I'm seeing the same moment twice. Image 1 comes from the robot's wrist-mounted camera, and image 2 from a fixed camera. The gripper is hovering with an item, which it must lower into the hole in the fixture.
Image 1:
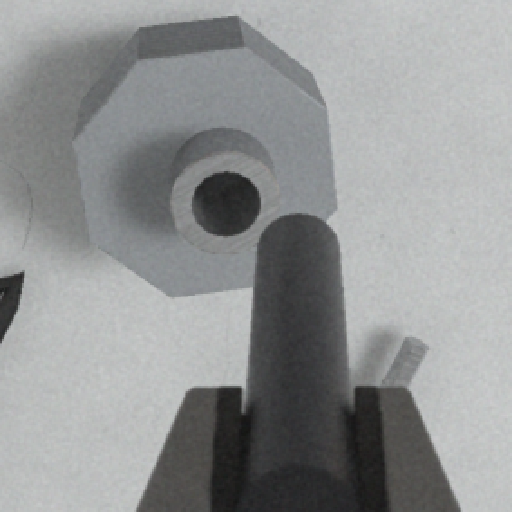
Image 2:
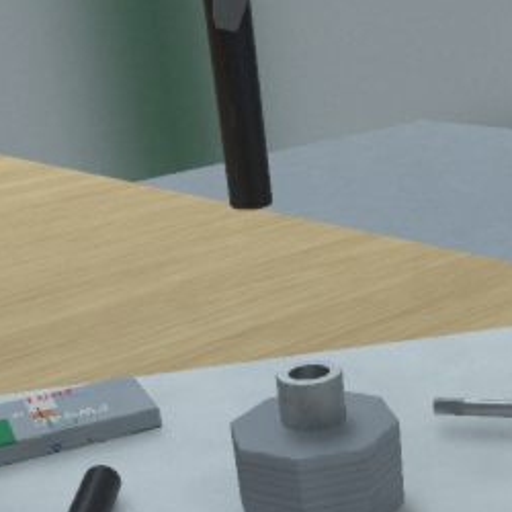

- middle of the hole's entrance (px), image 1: (226, 204)
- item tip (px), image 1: (298, 252)
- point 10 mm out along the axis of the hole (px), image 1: (229, 226)
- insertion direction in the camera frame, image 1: [-0.10, -0.28, 0.95]
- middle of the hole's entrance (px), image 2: (308, 372)
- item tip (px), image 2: (251, 203)
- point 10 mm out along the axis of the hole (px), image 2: (305, 336)
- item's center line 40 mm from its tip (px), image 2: (230, 33)
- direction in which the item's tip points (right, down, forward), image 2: [0.04, 0.84, 0.54]
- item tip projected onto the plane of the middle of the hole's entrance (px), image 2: (271, 367)
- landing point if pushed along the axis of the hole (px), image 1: (270, 147)

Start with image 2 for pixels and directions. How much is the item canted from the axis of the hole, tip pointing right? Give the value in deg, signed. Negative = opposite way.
0

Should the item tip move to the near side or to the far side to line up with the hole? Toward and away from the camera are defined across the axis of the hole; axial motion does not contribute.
near side

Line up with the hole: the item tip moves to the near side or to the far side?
near side

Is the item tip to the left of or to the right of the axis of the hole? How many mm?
left, 9.7 mm

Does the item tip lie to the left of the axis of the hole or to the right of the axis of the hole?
left

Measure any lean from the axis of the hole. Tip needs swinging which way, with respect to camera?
Toward the camera.

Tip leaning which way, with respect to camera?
Away from the camera.
